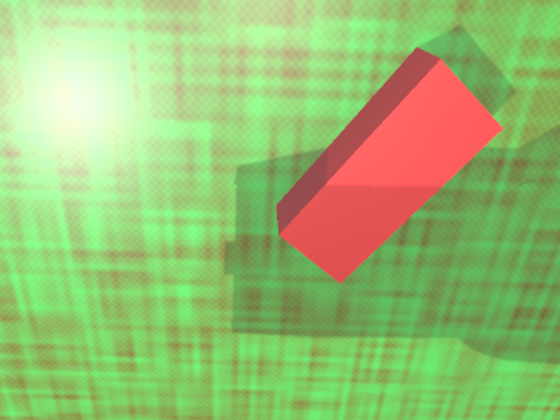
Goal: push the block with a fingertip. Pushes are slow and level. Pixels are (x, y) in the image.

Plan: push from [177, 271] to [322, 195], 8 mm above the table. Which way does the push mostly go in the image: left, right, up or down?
right

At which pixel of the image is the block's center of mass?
[376, 171]

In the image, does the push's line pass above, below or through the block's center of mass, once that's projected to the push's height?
Through it

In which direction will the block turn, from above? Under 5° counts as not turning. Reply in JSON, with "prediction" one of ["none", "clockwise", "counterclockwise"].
{"prediction": "none"}
